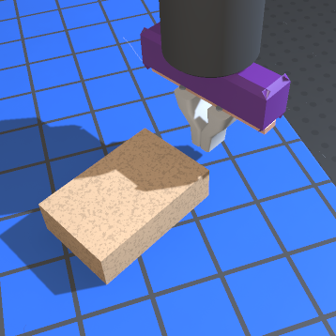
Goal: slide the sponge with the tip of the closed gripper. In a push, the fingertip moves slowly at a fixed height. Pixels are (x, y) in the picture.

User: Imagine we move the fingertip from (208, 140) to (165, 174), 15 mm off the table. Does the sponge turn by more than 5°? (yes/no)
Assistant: no
